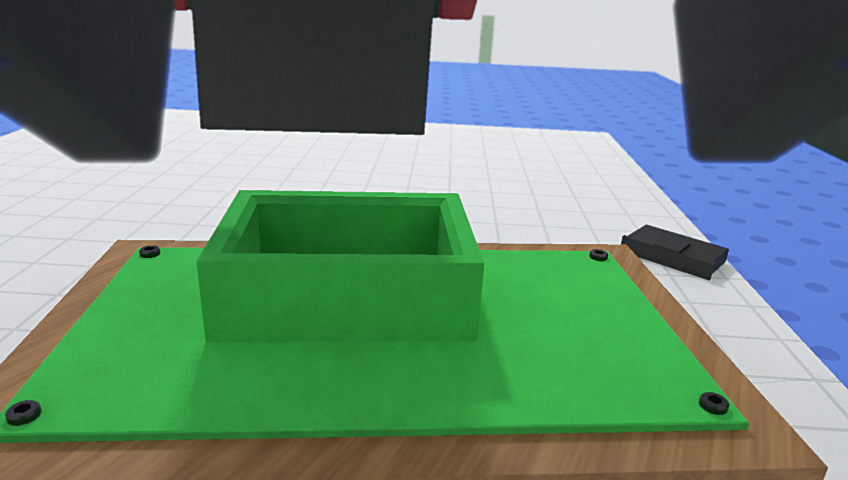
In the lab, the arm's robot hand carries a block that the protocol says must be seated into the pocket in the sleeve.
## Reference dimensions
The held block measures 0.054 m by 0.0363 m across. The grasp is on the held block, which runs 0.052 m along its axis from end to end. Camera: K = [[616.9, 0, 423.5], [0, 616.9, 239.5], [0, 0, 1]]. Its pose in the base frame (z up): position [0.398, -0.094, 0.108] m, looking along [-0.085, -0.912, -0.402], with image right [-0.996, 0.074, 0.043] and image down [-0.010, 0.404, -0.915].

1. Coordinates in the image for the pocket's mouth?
(347, 222)
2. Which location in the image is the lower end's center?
(314, 116)
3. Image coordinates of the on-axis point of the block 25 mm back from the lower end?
(315, 19)
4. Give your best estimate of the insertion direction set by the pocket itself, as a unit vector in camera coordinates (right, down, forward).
[-0.04, 0.91, 0.40]
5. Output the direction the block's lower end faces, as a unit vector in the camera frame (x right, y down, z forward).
[-0.07, 0.92, 0.39]
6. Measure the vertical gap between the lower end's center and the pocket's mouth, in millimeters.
27.0 mm
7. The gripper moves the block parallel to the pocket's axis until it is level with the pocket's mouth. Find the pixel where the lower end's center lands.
(317, 209)
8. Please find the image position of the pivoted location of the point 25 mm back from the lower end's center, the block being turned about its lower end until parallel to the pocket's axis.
(312, 18)
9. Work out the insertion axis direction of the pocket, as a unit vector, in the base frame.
[0.00, 0.00, -1.00]
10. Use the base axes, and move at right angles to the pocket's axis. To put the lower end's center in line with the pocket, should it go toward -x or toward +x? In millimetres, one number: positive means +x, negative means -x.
-8.9
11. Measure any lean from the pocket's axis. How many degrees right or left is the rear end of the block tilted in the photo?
2° right.
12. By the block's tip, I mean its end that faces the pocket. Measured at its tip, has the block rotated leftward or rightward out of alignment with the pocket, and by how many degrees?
Leftward, 2°
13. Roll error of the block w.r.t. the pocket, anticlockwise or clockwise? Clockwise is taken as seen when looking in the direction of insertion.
Anticlockwise
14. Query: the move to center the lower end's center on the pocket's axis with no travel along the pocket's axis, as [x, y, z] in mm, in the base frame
[-8.9, 9.1, 0.0]
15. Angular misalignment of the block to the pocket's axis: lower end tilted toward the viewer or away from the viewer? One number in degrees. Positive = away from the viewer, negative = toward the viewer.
0
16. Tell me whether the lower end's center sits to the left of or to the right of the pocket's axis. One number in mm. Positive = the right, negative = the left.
-8.2
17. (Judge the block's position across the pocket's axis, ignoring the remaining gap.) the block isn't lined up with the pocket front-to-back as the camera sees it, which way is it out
back, away from the camera
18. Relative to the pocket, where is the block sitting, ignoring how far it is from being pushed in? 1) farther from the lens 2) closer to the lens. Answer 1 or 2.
1
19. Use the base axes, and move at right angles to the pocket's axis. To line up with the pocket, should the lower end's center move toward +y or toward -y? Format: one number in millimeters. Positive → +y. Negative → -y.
9.1
